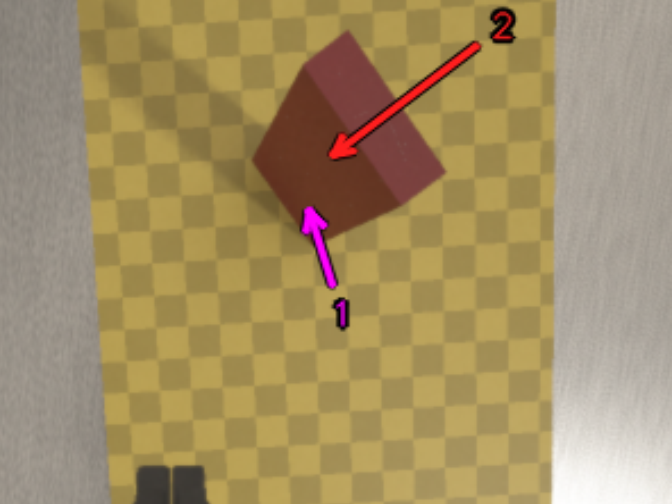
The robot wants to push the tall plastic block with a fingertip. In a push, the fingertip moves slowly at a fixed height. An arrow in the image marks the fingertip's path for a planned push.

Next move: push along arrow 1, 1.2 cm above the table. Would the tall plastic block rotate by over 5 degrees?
No.

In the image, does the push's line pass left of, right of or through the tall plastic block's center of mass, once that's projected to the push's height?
Through it

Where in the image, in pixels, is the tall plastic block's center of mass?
(326, 165)

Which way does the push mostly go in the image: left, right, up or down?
up

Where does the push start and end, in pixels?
From (332, 284) to (309, 210)
